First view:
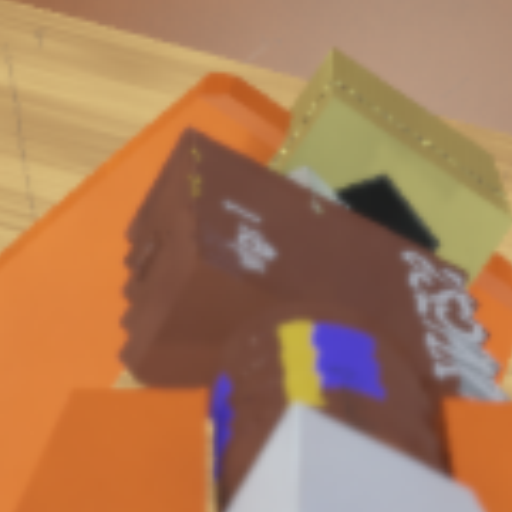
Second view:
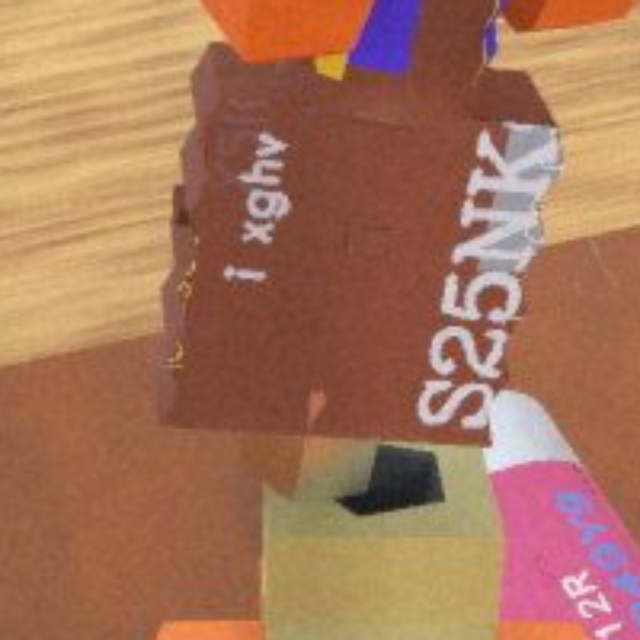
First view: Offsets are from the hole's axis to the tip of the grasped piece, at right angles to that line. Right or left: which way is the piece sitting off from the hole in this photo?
left
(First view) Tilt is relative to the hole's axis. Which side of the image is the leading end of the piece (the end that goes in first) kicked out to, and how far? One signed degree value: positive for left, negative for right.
4°
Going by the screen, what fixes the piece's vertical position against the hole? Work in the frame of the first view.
Bring it lower
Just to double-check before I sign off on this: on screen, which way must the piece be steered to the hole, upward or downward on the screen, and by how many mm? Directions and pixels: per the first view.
Downward, 1 mm
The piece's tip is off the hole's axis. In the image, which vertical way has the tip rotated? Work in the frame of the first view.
Up
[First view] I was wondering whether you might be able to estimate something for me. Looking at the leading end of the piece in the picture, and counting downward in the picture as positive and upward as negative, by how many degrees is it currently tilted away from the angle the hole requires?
-8°
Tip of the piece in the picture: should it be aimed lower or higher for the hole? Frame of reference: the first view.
lower
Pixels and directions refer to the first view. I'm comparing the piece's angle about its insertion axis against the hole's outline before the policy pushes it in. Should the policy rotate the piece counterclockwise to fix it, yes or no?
No.
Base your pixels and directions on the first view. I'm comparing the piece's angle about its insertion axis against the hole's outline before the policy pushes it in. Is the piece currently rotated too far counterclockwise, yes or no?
Yes.
